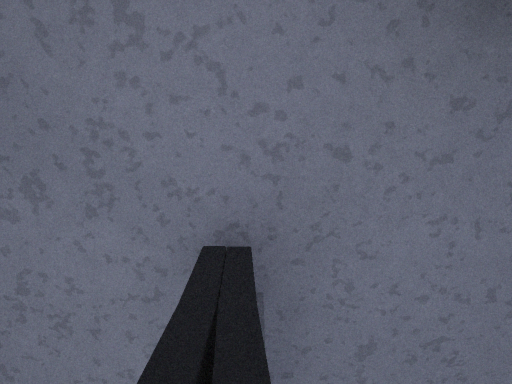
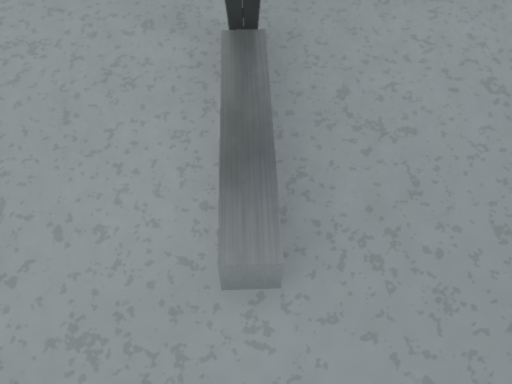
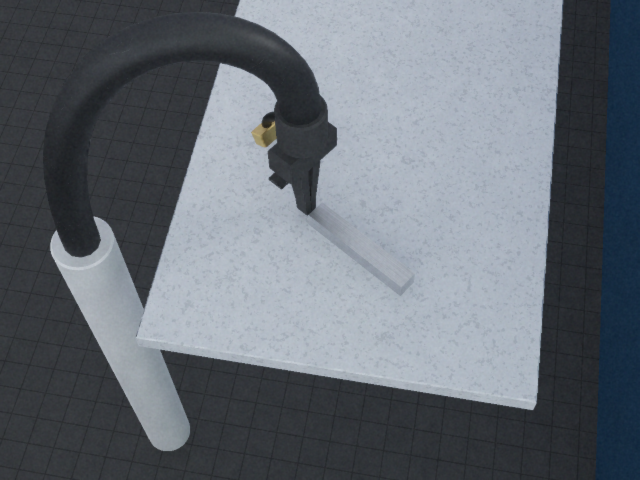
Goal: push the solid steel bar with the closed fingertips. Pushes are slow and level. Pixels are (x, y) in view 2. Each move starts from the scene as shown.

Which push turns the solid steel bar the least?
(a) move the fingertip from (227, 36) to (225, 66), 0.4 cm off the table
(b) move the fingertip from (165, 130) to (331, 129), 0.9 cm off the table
(a)
